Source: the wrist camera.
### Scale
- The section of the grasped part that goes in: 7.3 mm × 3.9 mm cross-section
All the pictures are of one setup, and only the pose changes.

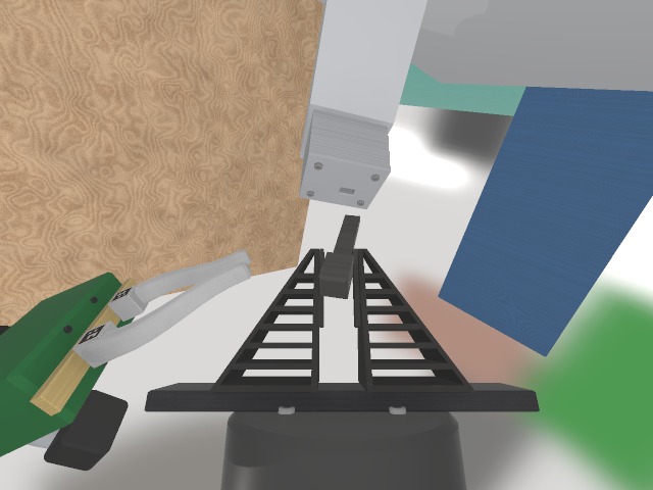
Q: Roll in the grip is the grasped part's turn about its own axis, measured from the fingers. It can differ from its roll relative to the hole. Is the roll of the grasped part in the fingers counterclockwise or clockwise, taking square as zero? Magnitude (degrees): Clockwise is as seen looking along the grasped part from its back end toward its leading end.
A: counterclockwise, 2°

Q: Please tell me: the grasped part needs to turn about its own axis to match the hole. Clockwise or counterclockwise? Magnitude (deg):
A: clockwise, 18°

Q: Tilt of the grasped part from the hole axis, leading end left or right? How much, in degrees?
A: right, 8°

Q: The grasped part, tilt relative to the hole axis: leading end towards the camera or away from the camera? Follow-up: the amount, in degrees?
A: away, 26°

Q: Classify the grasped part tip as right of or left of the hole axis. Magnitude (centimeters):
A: right, 0.31 cm
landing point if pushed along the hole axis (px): (352, 189)

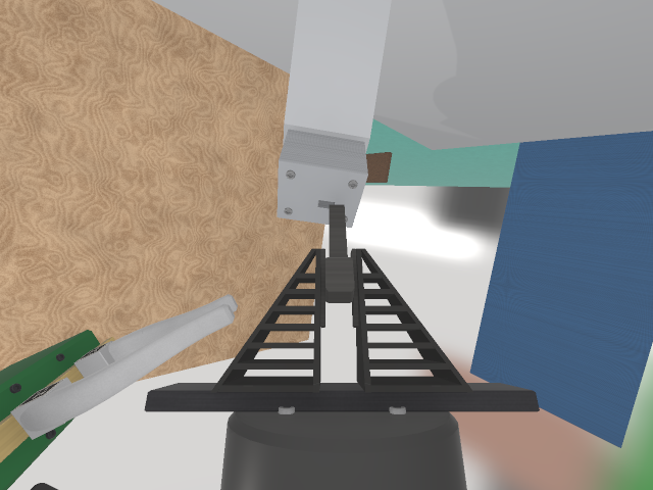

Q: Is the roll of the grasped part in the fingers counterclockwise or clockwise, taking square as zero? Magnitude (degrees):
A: 0°

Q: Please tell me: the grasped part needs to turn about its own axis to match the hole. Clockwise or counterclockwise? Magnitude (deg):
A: clockwise, 9°

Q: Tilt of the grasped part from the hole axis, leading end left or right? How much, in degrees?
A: left, 3°

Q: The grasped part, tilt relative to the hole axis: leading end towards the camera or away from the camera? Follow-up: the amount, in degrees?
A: towards, 3°

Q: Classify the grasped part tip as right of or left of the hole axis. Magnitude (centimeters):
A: right, 0.49 cm
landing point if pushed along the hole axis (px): (336, 203)

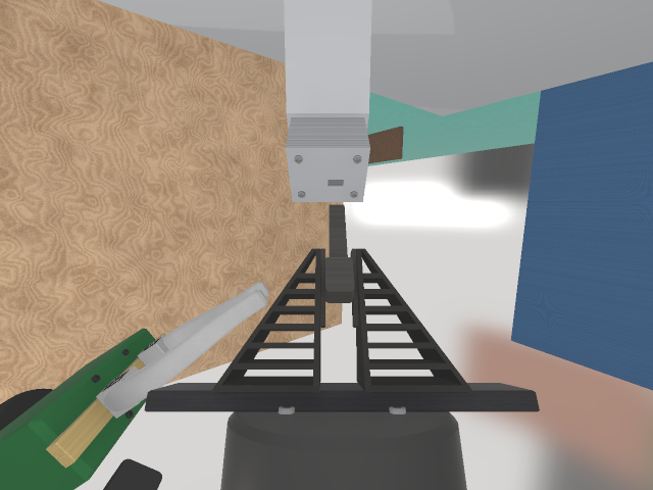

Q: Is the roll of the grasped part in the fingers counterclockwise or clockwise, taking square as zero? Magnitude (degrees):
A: 0°

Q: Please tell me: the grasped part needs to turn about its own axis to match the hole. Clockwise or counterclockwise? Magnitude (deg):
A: 0°

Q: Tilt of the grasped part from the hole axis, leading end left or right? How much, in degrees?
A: 0°

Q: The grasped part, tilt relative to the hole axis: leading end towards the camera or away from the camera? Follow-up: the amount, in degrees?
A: 0°

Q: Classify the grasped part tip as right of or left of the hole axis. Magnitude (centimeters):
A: 0.00 cm
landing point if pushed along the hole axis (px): (335, 183)

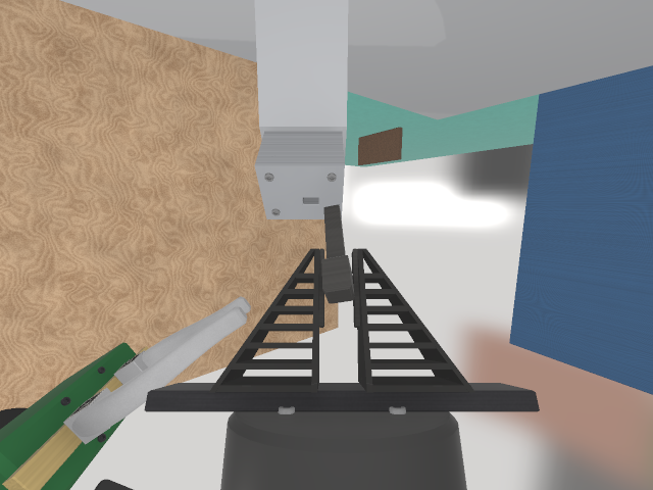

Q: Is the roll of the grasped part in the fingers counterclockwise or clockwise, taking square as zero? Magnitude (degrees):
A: counterclockwise, 12°

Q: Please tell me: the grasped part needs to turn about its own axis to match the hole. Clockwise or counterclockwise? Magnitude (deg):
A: clockwise, 12°

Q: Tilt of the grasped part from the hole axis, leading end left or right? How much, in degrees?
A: left, 2°

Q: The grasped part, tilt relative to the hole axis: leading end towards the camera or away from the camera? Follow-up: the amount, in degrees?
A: away, 1°

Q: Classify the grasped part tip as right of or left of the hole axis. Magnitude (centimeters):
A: right, 1.02 cm
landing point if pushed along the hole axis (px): (332, 201)

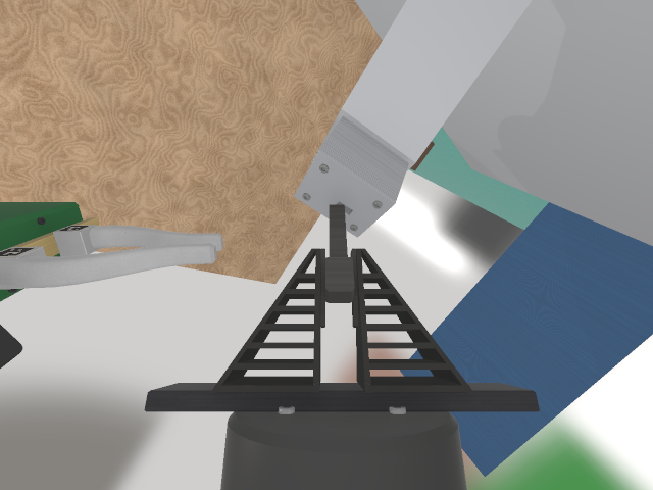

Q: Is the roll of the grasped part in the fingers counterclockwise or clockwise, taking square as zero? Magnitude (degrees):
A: 0°

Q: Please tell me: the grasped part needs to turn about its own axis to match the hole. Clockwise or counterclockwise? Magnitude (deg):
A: clockwise, 27°

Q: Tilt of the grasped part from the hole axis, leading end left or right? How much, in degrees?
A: left, 19°

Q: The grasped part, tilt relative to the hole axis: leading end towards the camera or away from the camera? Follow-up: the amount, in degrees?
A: away, 9°

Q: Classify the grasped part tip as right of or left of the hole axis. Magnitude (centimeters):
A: left, 0.35 cm
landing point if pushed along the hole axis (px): (337, 205)
